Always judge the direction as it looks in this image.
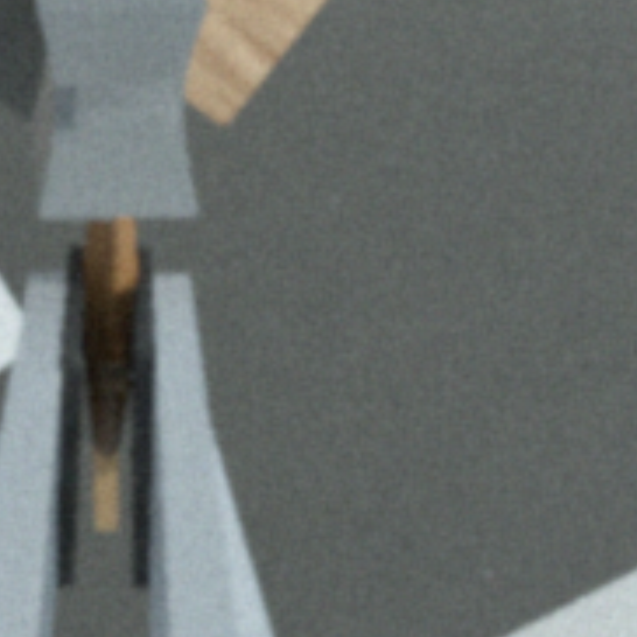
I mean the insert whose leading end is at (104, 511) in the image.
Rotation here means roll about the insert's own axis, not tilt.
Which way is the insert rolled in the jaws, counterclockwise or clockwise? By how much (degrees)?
5 degrees counterclockwise
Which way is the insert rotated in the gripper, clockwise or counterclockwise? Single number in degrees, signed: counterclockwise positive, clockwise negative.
5
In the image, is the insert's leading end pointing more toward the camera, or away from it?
Away
